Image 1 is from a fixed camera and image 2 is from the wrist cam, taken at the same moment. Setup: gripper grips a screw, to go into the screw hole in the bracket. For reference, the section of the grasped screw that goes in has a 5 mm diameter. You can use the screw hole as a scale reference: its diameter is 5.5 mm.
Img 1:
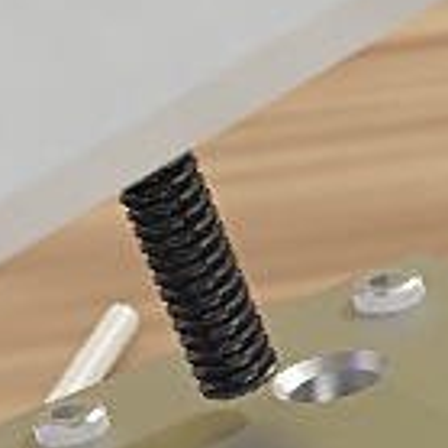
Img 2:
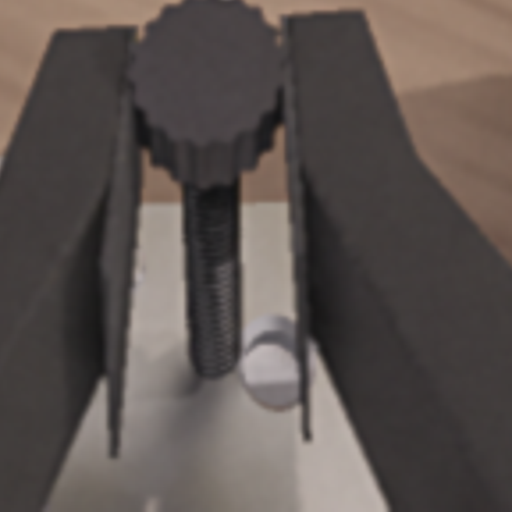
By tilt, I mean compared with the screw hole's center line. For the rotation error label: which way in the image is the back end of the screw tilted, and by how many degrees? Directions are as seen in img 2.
Left, 9°
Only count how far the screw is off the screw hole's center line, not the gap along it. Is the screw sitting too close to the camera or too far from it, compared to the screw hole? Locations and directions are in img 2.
Too close
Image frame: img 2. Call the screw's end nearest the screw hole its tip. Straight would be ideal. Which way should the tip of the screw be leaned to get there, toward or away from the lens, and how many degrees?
Toward the lens, 3°
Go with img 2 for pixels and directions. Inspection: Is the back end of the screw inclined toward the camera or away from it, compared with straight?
The back end is inclined 3° toward the camera.
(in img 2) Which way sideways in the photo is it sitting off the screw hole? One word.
left
